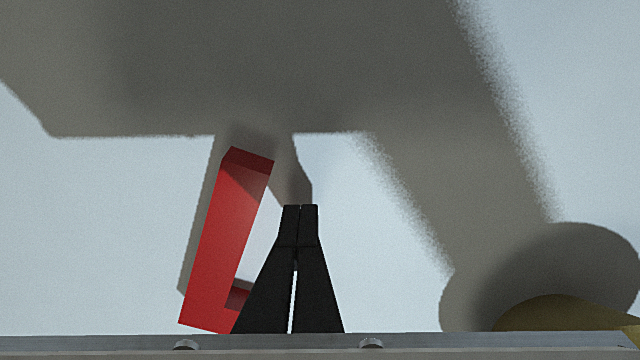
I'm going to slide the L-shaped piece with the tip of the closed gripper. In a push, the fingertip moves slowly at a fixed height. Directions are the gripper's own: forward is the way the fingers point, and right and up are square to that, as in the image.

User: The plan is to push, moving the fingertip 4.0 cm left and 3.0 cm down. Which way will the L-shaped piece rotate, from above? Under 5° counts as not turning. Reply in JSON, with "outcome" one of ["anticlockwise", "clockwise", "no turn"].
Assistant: {"outcome": "anticlockwise"}
